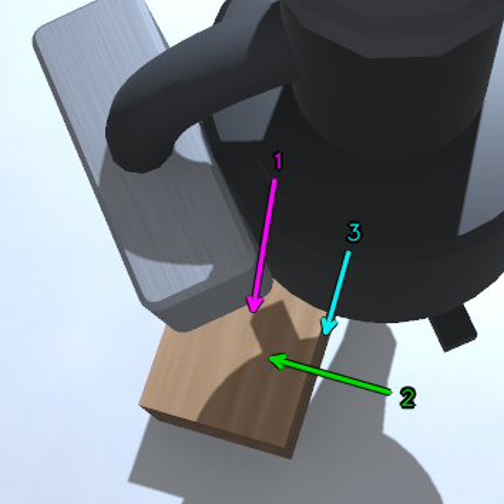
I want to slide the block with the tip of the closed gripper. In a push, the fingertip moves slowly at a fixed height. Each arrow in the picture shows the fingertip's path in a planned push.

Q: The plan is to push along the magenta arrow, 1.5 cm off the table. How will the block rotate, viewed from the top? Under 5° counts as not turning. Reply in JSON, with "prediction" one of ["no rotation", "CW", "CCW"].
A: {"prediction": "no rotation"}
